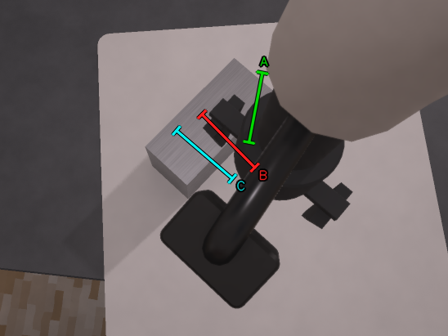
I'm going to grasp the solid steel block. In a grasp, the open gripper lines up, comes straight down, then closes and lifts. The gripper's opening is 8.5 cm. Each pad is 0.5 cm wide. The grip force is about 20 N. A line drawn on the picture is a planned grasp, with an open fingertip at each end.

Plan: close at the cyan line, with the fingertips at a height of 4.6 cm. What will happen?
A finger hits the solid steel block on the way in.
